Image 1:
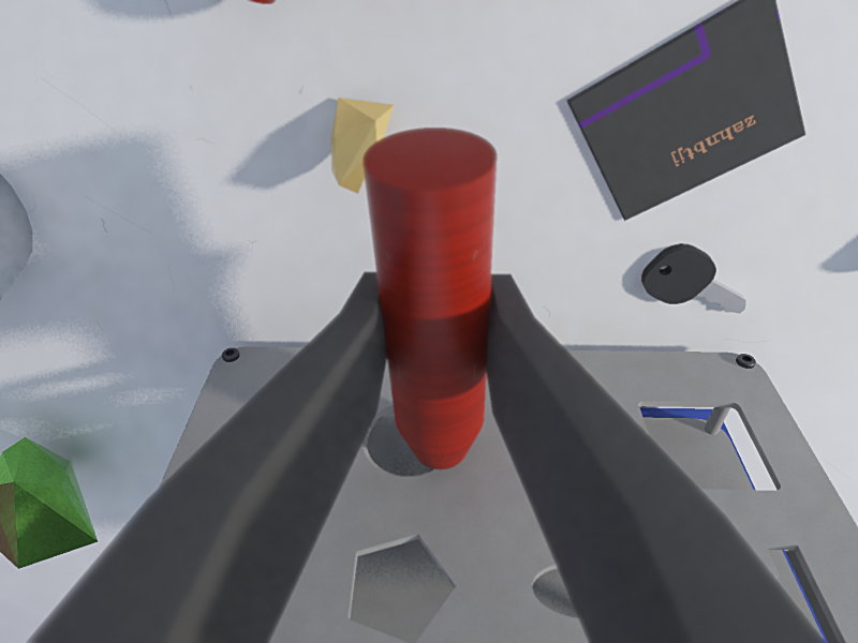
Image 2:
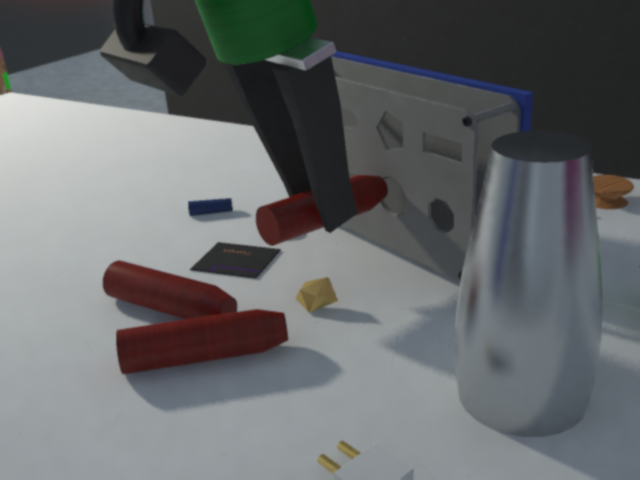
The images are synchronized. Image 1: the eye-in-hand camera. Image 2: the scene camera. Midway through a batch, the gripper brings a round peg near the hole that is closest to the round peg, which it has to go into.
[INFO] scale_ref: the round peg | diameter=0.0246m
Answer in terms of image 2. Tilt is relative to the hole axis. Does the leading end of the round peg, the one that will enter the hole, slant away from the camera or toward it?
away
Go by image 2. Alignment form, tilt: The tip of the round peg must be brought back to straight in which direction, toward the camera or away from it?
The tip must be brought back 2.4° toward the camera.
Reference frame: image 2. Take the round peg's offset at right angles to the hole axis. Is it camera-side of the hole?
No.
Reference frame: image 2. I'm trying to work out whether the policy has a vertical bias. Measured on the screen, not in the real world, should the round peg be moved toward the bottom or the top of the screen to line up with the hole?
Bottom
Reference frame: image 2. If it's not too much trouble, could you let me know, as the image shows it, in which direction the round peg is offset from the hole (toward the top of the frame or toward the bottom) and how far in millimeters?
Toward the top of the frame, 8.5 mm
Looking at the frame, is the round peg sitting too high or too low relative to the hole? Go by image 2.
Too high
